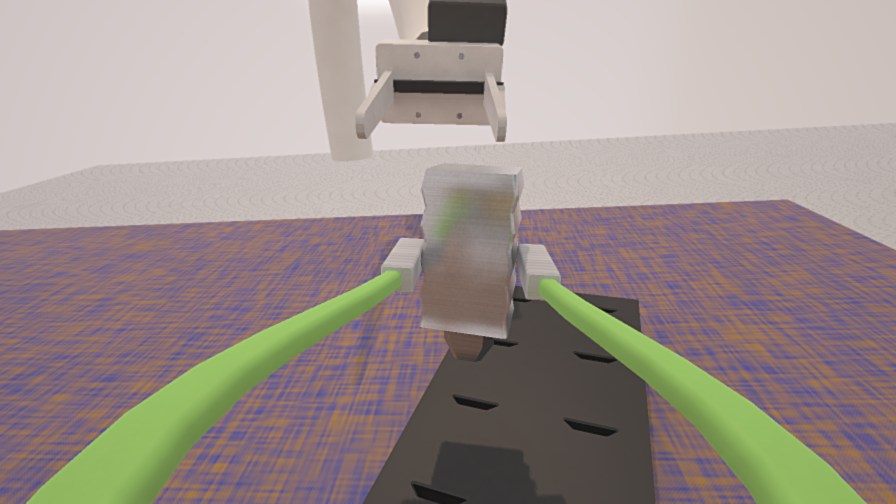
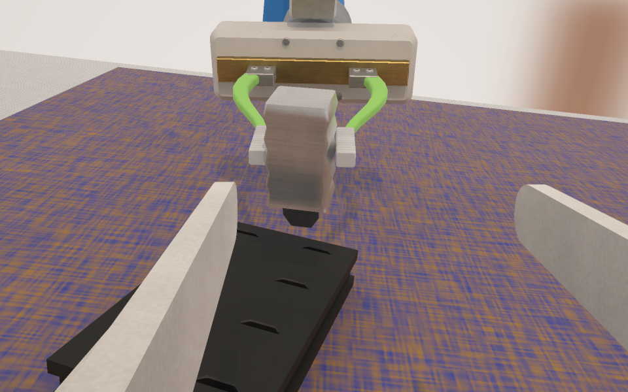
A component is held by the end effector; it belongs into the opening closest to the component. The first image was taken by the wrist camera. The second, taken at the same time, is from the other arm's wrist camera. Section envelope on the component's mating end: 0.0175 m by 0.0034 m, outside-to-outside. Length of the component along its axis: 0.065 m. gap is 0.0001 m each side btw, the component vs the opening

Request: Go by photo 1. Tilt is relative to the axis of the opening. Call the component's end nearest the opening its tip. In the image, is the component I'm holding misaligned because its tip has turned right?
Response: No
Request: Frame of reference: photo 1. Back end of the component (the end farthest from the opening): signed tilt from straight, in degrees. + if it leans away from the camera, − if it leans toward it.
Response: 8°
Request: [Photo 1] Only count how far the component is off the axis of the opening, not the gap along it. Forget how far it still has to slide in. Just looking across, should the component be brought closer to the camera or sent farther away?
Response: farther away
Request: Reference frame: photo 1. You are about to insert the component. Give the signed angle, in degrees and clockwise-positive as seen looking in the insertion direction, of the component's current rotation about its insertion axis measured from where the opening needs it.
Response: -7°
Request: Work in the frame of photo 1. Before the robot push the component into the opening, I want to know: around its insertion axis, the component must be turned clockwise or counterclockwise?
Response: Clockwise
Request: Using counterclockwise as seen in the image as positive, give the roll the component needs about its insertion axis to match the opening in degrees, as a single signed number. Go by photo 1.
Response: -7
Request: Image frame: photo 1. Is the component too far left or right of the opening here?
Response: left
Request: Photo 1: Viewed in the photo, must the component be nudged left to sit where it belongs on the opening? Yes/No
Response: No
